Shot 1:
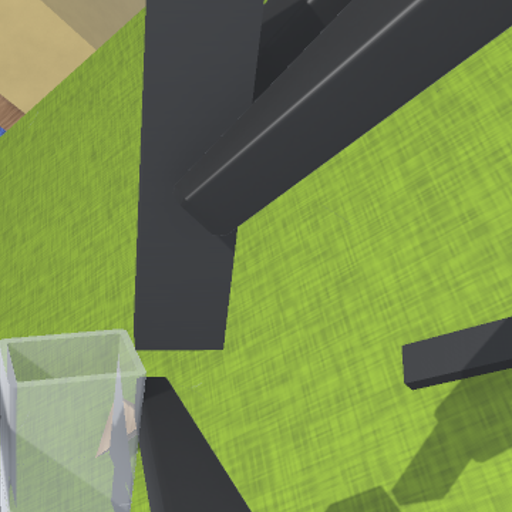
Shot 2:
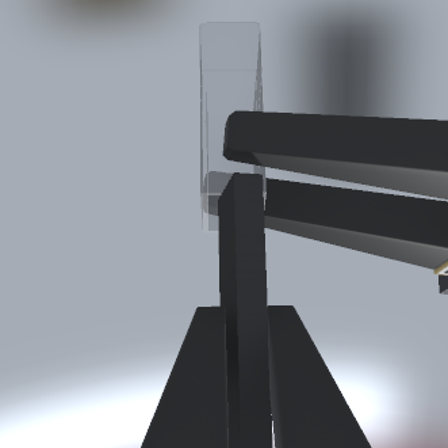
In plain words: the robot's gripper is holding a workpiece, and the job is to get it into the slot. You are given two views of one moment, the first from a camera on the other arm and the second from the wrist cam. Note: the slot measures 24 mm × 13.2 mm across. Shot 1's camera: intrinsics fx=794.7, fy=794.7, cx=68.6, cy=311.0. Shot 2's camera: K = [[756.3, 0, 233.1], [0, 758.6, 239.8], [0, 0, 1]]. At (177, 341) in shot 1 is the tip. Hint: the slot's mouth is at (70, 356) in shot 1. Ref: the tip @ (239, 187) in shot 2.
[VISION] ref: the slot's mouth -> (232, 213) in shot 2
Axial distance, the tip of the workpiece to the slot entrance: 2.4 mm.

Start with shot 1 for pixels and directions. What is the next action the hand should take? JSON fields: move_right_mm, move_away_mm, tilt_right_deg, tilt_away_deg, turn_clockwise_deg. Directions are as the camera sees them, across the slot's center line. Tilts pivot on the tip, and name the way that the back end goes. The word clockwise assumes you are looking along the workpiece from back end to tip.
{"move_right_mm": -21.1, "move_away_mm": -5.7, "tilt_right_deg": 3, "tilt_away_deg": 1, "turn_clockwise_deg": -12}
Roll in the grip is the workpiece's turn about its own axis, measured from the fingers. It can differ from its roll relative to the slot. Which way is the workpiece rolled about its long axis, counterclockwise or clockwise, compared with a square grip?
clockwise
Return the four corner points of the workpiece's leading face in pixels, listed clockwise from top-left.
(133, 331), (218, 331), (223, 350), (135, 351)
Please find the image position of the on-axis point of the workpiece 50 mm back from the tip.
(196, 99)
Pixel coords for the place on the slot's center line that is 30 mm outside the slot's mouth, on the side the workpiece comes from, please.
(77, 221)
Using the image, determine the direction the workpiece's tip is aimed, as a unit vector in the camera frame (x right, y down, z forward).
[0.01, 0.83, 0.55]
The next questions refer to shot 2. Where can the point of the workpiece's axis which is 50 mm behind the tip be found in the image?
(245, 402)
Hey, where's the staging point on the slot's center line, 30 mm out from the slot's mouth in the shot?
(235, 324)
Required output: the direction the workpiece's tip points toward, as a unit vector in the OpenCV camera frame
[-0.02, -0.95, 0.30]
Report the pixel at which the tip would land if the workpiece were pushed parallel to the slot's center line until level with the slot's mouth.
(239, 178)
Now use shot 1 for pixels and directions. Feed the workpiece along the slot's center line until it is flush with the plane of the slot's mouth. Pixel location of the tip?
(176, 350)
